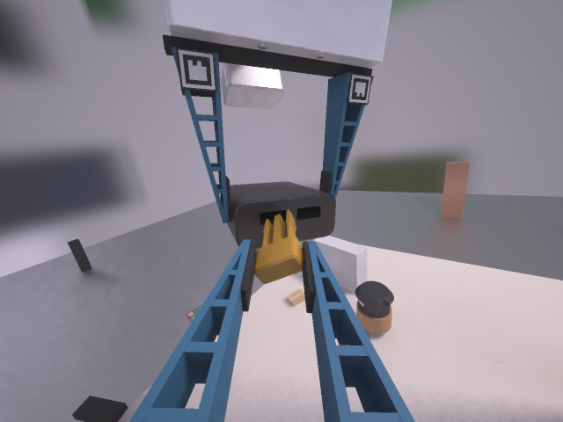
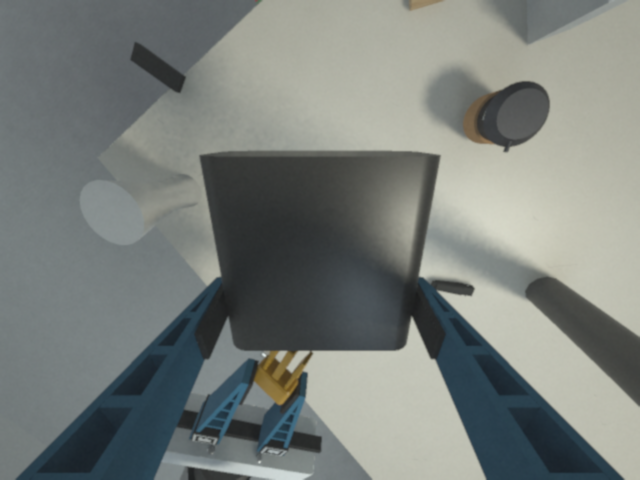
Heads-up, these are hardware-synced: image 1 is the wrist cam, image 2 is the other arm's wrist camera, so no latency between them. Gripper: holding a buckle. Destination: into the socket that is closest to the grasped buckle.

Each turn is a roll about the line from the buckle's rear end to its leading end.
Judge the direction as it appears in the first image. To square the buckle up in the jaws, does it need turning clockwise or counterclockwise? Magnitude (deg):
Clockwise, 28.7°

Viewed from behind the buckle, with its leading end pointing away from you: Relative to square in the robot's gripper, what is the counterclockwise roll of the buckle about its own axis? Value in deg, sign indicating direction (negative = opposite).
+28.7

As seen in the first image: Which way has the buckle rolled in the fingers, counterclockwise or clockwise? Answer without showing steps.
Counterclockwise

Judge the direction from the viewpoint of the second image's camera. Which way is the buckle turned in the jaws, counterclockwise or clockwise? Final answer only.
Clockwise
